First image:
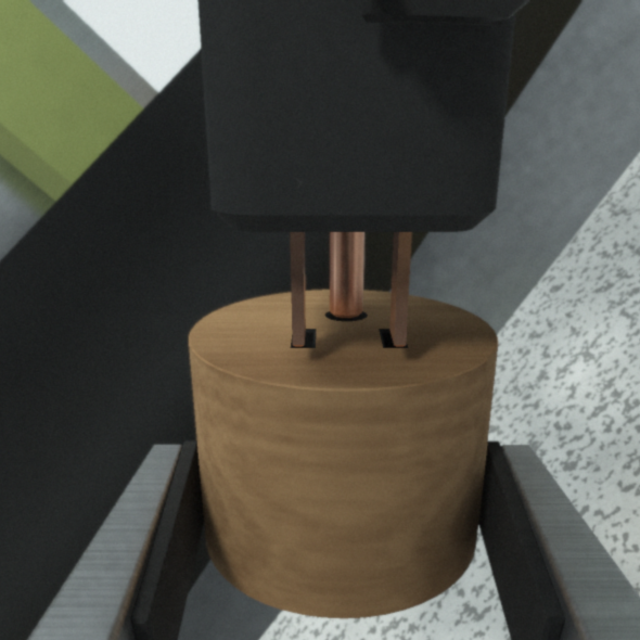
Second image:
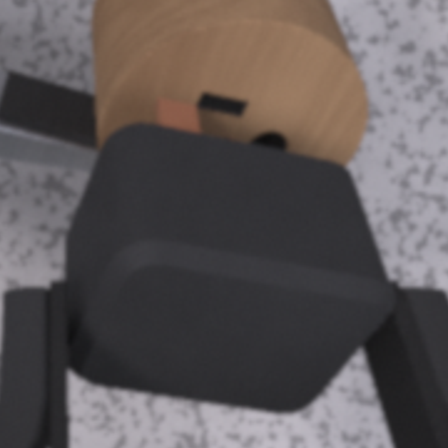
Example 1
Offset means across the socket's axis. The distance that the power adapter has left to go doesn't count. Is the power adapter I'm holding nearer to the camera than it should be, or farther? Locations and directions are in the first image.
It's nearer than it should be.
